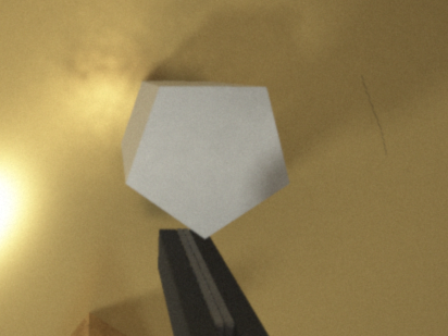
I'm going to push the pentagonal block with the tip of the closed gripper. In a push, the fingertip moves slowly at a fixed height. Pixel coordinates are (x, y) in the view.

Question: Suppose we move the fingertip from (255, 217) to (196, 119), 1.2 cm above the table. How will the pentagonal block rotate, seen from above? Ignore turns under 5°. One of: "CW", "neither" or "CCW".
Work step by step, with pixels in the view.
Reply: In the view, it goes mostly up.
The center of mass is at (187, 138). Projected to the push's height, it's at (181, 133).
The push's line passes right of the center of mass.
Pushing up, right of the center of mass, turns it counterclockwise.
Answer: CCW
